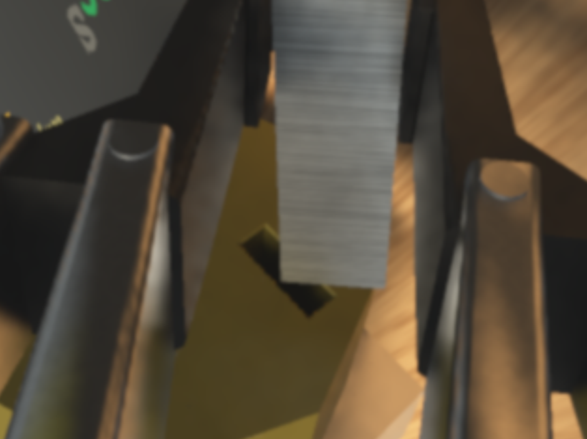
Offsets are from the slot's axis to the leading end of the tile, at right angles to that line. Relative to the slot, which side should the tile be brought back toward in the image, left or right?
Left

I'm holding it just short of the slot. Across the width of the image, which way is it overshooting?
To the right.

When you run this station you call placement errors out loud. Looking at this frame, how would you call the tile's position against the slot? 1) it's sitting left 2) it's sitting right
2

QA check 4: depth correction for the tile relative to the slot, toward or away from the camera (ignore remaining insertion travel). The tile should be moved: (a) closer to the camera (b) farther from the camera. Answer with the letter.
b

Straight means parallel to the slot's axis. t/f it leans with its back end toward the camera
false

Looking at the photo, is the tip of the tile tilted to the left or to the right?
To the right.

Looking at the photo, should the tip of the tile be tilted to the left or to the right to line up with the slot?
To the left.

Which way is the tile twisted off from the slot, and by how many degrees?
Counterclockwise, 40°

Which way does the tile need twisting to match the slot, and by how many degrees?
Clockwise, 40°
